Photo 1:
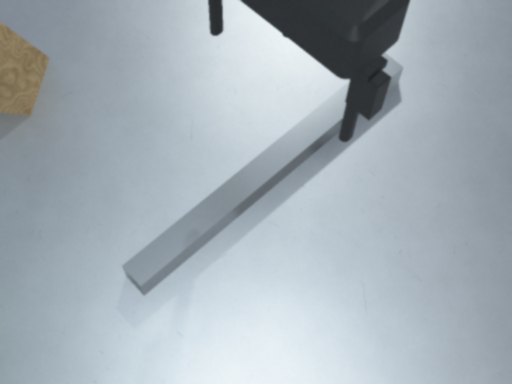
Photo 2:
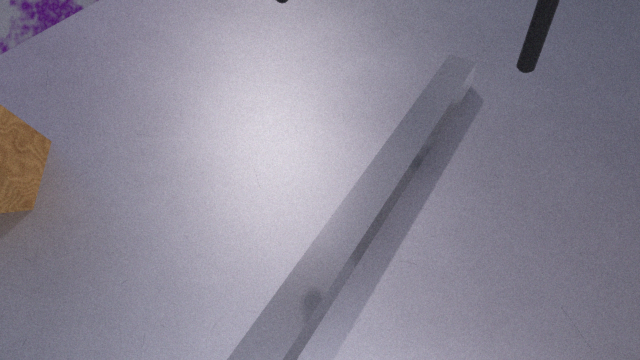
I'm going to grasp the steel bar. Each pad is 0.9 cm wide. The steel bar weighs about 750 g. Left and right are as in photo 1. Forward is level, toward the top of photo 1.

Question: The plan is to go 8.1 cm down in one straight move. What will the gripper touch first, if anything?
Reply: Nothing
